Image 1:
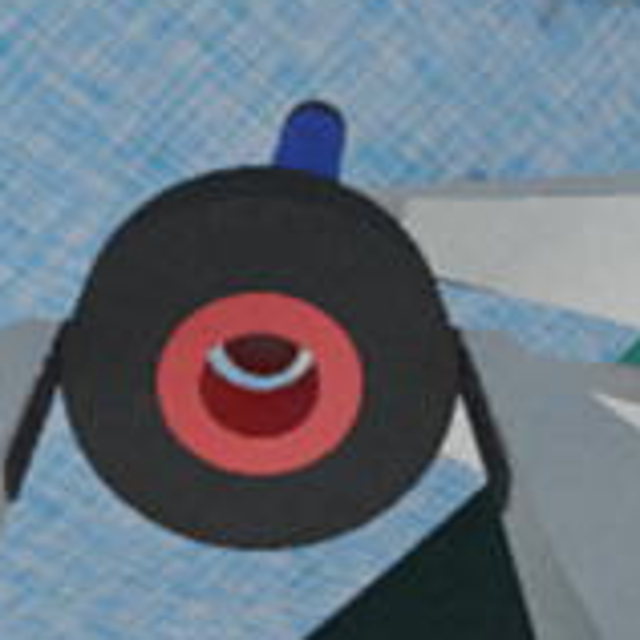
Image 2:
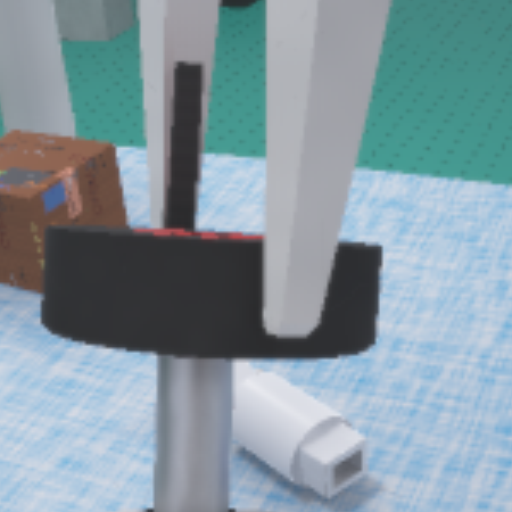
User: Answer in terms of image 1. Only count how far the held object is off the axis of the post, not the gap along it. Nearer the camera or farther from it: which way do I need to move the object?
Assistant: Farther from it.
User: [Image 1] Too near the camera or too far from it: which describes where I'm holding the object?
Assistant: Too near the camera.
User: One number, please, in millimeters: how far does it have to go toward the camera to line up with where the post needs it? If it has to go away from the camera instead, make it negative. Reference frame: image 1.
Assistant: -1.5 mm
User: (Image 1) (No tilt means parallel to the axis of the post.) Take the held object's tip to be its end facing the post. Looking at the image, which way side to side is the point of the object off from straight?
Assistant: Left
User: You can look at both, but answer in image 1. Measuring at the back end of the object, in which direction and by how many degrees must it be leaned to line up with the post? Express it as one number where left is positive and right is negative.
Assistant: +5°
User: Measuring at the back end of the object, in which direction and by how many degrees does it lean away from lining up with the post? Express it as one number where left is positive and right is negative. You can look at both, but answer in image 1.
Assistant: -5°
